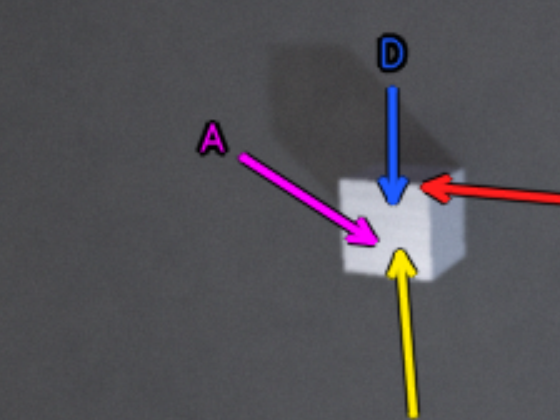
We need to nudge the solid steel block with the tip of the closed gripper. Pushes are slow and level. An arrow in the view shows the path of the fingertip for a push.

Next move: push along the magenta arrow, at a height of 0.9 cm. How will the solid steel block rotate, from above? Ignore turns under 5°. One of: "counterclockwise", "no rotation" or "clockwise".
counterclockwise
